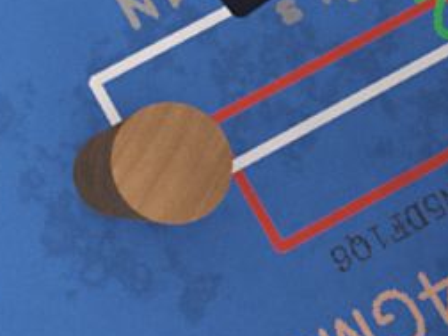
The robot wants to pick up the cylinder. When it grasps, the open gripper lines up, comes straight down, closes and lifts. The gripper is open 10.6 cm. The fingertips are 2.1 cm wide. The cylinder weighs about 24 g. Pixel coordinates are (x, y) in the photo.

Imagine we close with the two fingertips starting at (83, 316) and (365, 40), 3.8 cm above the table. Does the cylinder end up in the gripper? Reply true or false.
false
